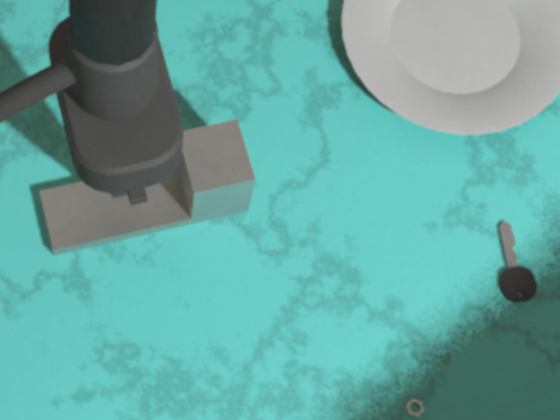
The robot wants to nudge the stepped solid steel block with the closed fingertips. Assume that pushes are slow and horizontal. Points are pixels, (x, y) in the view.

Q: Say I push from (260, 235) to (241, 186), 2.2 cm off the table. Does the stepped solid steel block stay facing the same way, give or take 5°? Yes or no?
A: No
